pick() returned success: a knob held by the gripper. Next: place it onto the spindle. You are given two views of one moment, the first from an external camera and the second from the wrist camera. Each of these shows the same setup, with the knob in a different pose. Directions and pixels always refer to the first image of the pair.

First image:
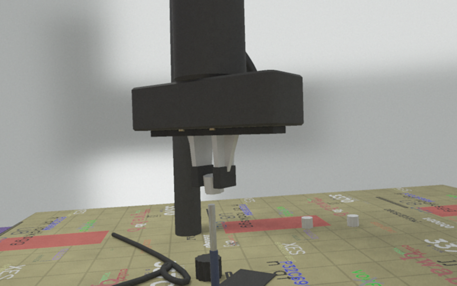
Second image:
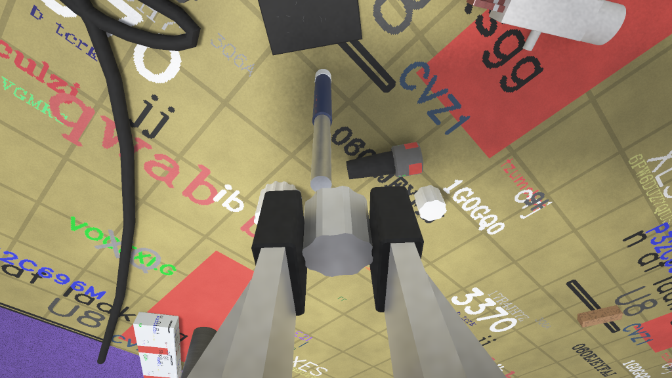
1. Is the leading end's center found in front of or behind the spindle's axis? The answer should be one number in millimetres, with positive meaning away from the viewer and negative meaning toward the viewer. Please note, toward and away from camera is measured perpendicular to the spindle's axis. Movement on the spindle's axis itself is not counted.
-2.6
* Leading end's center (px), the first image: (214, 192)

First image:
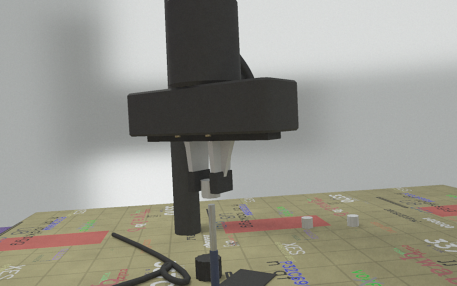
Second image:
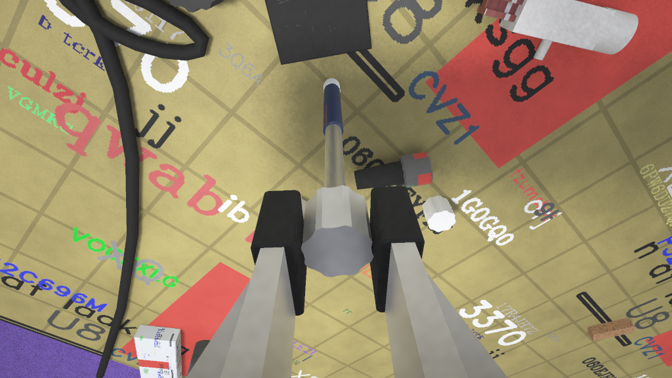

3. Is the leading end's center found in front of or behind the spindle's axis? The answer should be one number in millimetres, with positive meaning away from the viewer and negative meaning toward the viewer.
0.0
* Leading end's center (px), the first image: (211, 197)
